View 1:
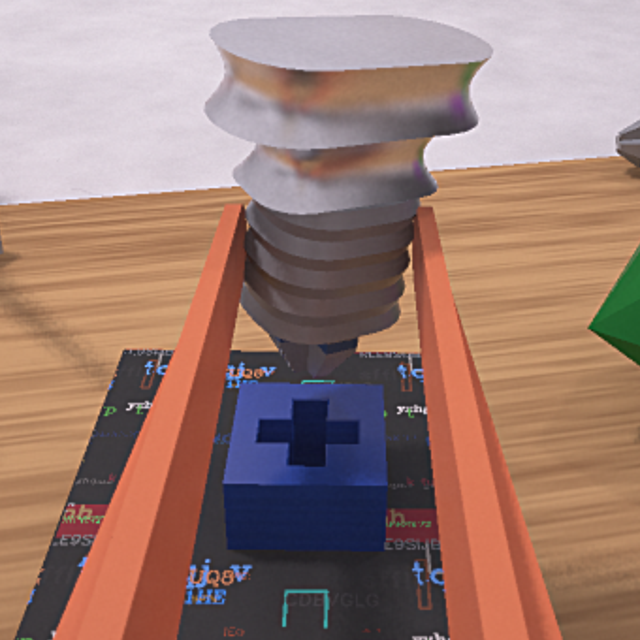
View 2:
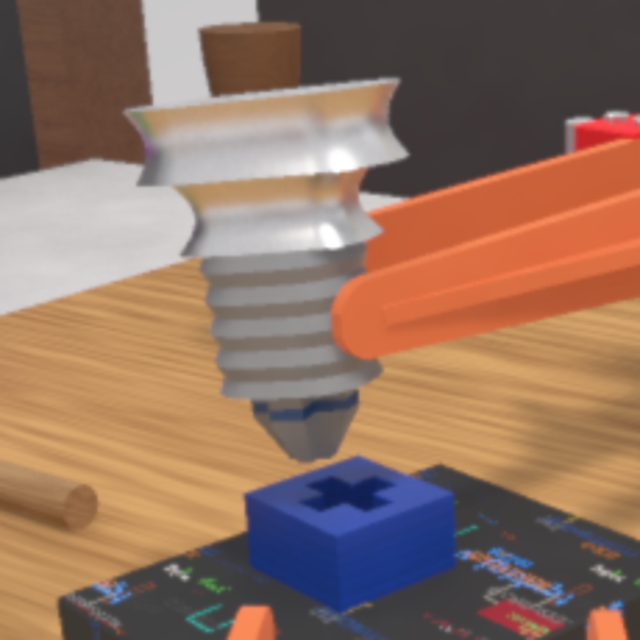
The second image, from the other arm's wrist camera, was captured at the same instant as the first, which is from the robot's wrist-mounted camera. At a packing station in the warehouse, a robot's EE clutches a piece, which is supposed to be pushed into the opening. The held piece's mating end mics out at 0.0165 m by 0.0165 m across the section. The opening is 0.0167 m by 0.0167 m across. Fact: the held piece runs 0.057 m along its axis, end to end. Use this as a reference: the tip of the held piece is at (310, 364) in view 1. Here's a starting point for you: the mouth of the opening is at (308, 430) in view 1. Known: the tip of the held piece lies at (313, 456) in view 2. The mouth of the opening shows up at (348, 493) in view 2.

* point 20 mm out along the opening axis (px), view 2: (342, 380)
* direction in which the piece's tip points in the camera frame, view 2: [0.11, 0.92, 0.37]
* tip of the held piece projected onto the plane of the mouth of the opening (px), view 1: (310, 404)

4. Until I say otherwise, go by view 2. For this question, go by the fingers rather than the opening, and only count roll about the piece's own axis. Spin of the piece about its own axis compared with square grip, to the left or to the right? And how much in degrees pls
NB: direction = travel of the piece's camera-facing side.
32° right

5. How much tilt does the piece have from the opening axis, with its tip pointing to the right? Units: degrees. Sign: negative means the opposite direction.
5
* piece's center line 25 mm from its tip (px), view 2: (291, 305)
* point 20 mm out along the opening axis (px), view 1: (307, 330)

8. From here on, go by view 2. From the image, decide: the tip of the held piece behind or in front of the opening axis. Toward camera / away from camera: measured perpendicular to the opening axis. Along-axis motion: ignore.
in front

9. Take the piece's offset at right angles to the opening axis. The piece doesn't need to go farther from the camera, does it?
Yes, it does.
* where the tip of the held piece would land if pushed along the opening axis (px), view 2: (316, 503)

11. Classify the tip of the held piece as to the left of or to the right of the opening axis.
left
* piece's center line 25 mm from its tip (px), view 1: (328, 235)
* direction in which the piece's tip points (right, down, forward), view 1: [-0.13, 0.89, 0.44]

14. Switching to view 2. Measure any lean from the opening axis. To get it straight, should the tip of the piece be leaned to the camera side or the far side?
Lean it 5° to the far side.

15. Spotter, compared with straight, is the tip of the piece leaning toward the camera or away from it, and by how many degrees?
Toward the camera, 5°
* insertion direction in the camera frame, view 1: [0.00, 0.90, 0.45]

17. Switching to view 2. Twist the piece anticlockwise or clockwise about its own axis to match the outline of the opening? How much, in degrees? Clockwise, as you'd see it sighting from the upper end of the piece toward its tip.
32° clockwise

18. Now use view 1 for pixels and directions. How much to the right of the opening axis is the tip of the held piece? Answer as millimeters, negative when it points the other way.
0
